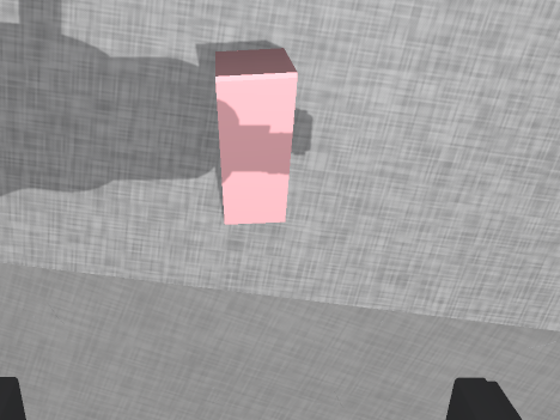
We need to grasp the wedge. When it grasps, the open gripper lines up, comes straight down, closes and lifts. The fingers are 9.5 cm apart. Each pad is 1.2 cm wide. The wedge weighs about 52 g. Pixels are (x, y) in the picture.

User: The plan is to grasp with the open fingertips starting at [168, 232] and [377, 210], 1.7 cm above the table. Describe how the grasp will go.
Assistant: The fingers miss it, and close on air.
